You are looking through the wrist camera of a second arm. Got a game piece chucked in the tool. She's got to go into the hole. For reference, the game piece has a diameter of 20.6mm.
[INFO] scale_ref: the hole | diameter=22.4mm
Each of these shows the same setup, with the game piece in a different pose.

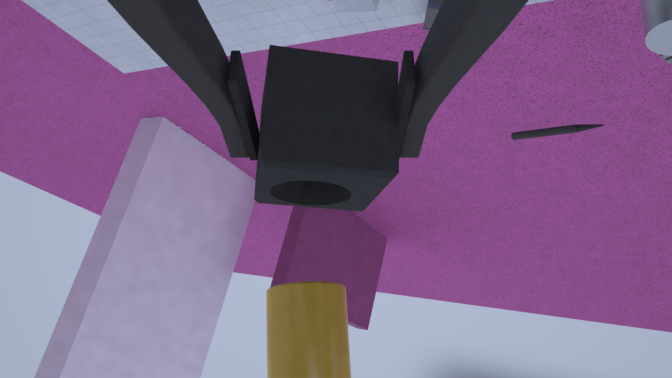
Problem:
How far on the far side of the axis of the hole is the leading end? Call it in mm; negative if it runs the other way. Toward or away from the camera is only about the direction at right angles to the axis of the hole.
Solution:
-0.2
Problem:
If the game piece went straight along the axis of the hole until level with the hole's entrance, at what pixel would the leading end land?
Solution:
(310, 193)

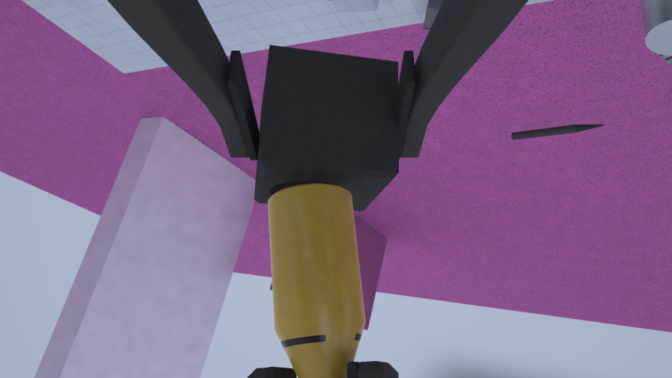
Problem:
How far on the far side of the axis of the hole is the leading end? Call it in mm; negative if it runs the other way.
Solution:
-14.2
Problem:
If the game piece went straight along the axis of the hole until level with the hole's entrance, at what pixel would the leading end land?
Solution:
(310, 176)

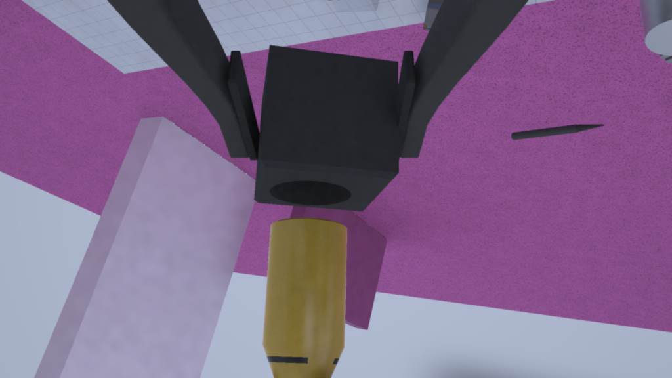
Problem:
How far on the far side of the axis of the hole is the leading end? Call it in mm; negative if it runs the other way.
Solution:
0.0
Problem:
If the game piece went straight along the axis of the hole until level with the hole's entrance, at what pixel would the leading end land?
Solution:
(310, 193)
